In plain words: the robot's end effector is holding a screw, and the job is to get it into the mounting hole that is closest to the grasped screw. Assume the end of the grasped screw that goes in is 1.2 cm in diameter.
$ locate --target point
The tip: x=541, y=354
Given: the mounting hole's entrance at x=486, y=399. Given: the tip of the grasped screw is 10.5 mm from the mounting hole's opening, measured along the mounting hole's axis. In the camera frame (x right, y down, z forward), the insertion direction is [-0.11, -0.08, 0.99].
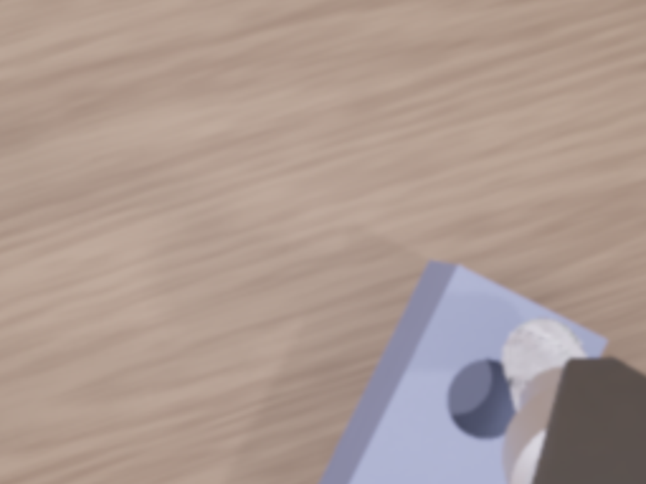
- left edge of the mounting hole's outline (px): x=446, y=400
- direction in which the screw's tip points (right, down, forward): [0.01, -0.29, 0.96]
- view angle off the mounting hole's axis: 14°
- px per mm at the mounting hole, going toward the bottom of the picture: 6.3
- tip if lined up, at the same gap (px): x=501, y=409
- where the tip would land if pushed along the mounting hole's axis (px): x=525, y=347
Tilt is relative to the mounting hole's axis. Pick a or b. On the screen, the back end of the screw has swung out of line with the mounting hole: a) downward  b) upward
a
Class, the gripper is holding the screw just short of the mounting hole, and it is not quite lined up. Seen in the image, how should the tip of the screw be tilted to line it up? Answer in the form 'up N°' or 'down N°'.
down 12°
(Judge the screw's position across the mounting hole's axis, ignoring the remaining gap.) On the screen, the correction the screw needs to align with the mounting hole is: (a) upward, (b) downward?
(b) downward
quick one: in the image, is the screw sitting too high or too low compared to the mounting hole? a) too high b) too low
a
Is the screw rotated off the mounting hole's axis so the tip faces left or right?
right
